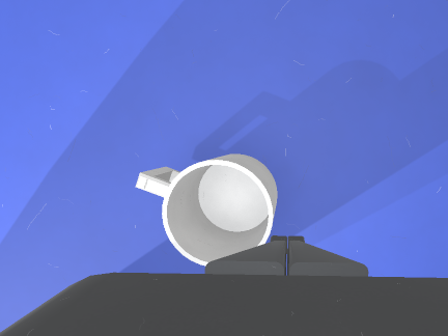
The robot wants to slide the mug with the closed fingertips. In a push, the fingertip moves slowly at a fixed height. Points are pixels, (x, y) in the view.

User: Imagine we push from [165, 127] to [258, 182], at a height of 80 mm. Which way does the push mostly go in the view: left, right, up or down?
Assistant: right

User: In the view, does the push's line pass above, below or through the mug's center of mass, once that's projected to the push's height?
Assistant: Above it

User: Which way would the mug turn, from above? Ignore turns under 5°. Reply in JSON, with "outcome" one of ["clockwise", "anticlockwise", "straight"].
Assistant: {"outcome": "clockwise"}
